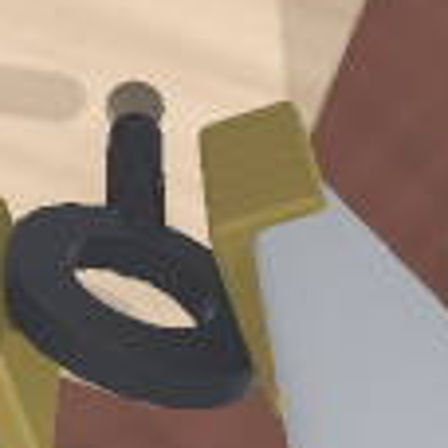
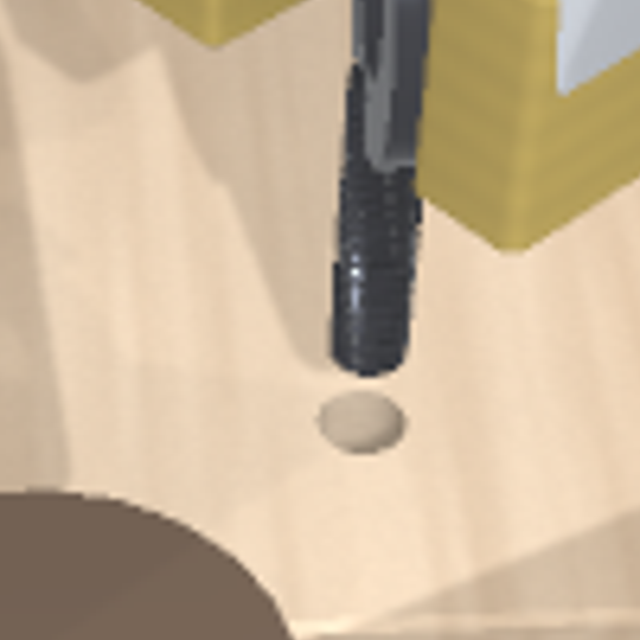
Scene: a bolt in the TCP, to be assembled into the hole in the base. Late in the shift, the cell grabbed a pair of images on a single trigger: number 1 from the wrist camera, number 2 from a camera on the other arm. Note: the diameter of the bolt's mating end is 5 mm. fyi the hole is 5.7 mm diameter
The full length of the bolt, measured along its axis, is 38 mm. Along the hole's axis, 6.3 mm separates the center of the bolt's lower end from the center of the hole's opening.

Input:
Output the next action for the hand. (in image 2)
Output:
It's lined up and straight, so slide it straight in.
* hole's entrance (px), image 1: (134, 108)
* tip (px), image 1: (135, 135)
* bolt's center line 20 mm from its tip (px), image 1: (135, 243)
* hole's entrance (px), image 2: (361, 422)
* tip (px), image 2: (368, 351)
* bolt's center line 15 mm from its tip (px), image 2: (383, 164)
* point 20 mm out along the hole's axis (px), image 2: (382, 182)
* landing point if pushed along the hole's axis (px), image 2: (362, 422)
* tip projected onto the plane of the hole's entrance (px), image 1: (134, 108)
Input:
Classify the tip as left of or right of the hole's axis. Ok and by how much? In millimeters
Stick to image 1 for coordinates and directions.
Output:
0.0 mm
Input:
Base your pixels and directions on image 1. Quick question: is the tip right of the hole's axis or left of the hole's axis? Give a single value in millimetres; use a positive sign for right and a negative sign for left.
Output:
0.0
